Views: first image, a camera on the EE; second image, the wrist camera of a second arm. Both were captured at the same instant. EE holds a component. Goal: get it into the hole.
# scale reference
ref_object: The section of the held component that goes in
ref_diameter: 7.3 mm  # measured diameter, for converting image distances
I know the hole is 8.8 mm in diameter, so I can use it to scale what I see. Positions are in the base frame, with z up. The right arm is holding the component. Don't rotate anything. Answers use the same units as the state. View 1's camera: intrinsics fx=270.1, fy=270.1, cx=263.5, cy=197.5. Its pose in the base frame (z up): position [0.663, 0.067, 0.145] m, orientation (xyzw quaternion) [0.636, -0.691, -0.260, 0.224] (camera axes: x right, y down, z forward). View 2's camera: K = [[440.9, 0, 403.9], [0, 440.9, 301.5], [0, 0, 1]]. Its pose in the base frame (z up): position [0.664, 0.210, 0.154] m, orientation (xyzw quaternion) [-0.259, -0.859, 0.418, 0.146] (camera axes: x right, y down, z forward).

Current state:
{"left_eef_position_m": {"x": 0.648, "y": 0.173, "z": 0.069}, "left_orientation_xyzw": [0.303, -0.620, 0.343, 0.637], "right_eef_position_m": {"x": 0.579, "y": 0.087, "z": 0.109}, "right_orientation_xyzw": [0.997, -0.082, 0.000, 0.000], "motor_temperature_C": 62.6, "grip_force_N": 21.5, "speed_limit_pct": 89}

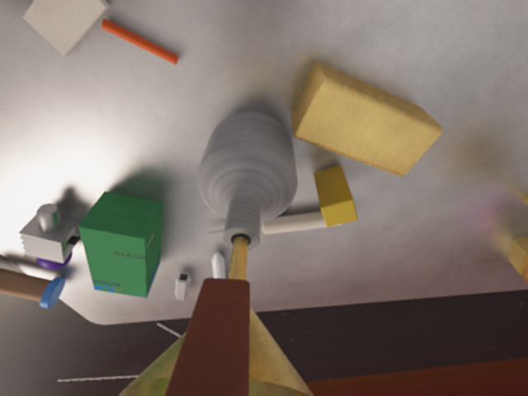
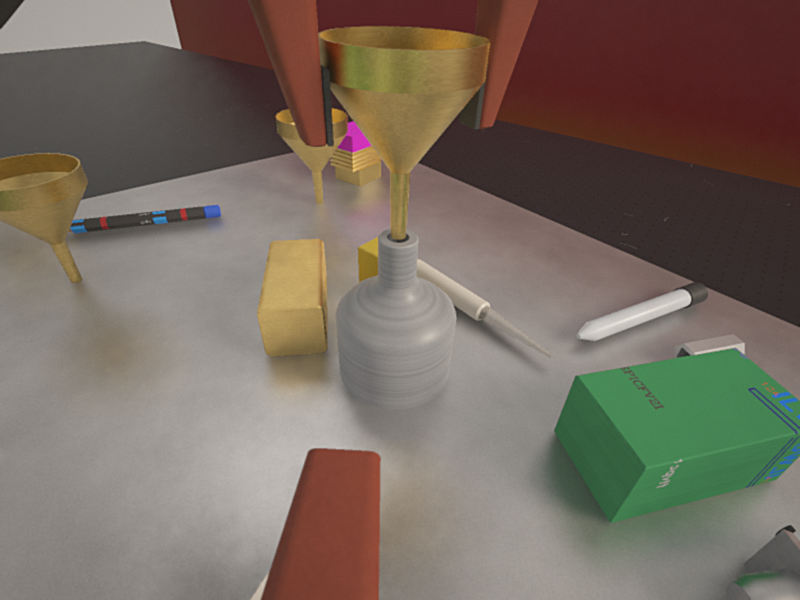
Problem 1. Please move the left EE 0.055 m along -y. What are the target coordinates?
{"x": 0.648, "y": 0.118, "z": 0.069}
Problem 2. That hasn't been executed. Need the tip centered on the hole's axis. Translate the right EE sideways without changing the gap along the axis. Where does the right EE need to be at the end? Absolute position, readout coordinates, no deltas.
{"x": 0.579, "y": 0.087, "z": 0.109}
